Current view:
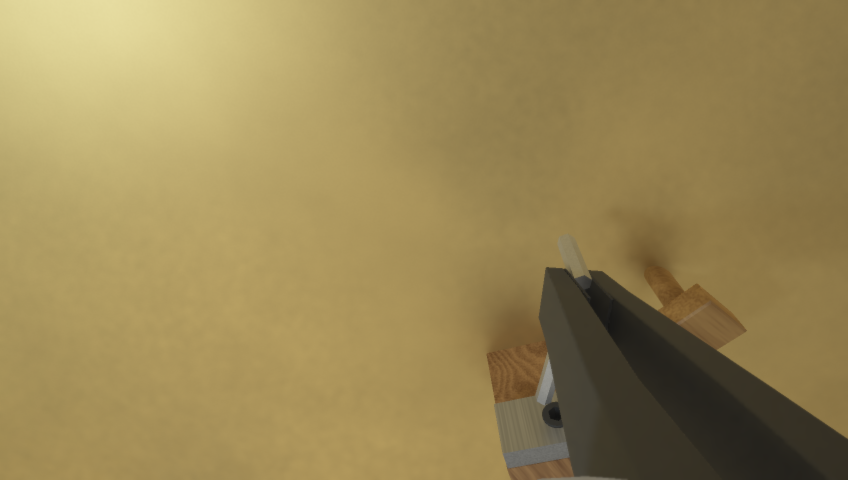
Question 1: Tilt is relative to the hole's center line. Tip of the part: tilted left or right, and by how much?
Left by 20°
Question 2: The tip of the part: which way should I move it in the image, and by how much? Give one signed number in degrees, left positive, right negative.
-20°
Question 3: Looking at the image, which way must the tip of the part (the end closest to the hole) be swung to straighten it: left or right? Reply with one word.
right
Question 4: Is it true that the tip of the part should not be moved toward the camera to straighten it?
Yes
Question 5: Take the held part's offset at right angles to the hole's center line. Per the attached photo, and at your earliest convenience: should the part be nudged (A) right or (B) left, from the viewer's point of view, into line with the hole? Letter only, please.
A
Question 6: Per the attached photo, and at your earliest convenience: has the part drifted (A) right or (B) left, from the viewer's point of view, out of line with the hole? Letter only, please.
B
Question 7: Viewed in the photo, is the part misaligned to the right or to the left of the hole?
Left
